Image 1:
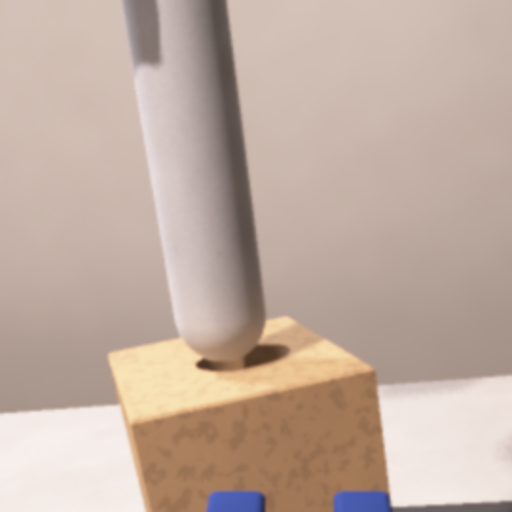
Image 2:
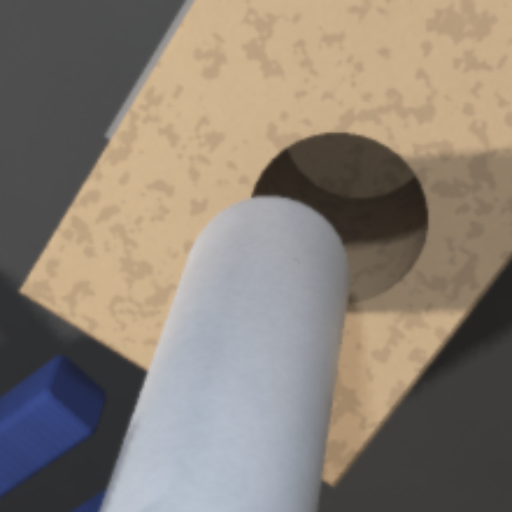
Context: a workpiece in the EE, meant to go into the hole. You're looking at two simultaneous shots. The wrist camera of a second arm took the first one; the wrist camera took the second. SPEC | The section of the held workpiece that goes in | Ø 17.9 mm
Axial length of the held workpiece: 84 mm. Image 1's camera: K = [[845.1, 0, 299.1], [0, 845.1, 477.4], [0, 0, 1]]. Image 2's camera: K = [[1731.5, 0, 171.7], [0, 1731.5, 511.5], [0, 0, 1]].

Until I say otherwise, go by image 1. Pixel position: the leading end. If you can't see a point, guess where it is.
(227, 359)
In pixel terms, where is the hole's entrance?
(242, 357)
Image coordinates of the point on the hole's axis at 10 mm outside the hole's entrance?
(234, 309)
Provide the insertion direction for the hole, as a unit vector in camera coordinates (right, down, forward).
[0.15, 0.92, 0.37]
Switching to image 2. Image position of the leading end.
(275, 247)
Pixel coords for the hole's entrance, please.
(337, 220)
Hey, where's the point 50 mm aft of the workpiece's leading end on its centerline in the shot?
(221, 468)
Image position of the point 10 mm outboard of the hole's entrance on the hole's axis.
(330, 251)
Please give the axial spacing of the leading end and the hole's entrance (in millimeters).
1.7 mm
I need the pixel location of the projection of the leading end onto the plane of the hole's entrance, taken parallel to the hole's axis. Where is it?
(277, 242)
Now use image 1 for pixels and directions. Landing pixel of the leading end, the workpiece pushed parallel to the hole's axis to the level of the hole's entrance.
(228, 367)
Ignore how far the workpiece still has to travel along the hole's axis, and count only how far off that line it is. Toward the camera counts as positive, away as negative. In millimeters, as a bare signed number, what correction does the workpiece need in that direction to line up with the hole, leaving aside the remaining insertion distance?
-6.7
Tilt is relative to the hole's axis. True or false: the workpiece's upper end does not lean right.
false
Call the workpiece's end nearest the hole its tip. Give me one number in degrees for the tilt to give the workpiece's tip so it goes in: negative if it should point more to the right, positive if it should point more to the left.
-2°
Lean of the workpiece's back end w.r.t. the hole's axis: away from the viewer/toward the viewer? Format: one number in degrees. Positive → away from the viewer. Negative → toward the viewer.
-1
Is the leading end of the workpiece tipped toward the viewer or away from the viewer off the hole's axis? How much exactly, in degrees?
away, 1 degree
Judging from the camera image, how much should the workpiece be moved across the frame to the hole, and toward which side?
3.2 mm toward the right
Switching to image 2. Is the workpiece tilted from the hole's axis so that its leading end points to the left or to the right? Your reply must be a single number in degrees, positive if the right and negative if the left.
-1
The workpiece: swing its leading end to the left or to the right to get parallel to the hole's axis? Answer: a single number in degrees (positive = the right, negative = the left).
1
